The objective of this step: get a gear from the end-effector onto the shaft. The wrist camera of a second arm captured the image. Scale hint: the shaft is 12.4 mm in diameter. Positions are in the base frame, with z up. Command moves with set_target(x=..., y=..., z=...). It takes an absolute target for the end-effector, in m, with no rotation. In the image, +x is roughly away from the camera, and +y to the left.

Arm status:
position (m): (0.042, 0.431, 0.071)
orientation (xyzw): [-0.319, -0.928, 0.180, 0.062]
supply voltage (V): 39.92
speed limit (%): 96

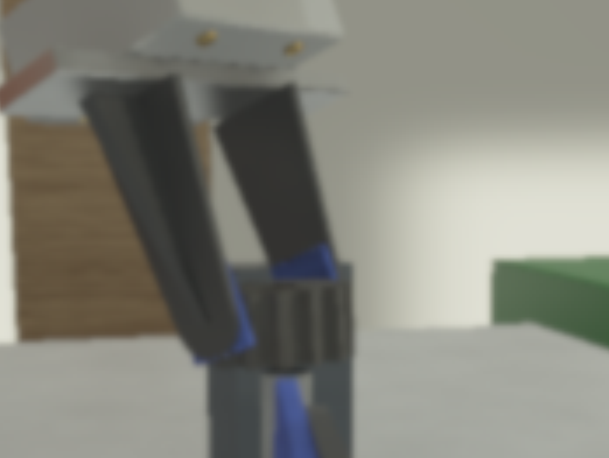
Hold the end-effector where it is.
set_target(x=0.042, y=0.431, z=0.071)
